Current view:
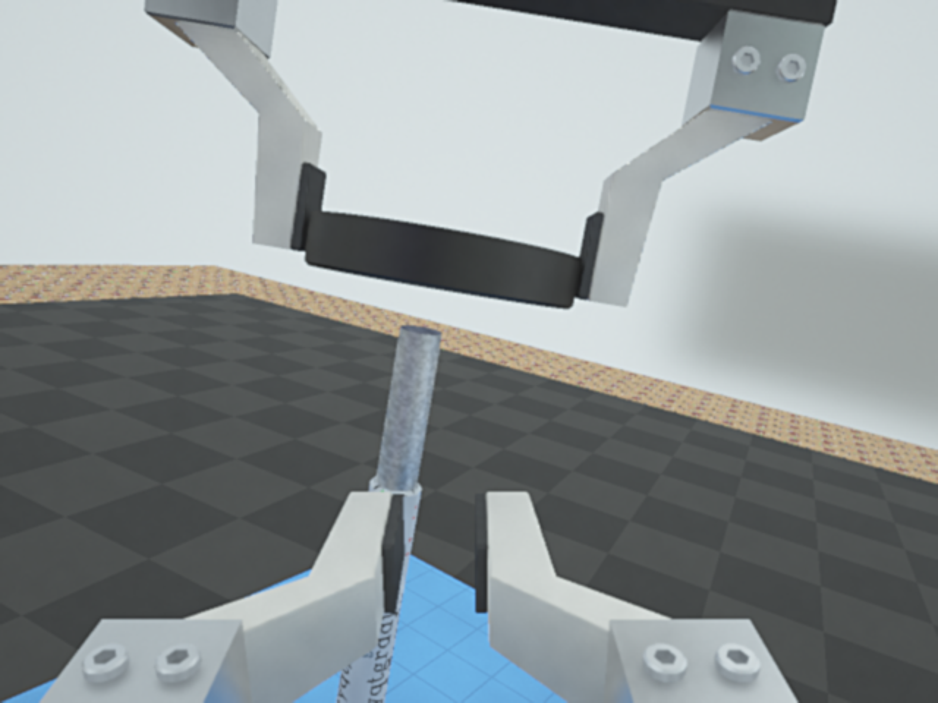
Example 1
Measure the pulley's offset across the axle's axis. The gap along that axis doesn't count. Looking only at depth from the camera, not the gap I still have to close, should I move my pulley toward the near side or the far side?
Toward the near side.
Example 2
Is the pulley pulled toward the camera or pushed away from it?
pushed
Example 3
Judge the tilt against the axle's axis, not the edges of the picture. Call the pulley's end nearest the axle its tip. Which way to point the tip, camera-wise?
Away from the camera.
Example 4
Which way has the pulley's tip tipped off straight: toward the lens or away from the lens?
Toward the lens, by 5°.
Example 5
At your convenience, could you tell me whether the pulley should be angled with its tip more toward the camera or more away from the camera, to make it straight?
Away
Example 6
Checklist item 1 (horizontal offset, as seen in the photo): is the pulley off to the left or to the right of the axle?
Right
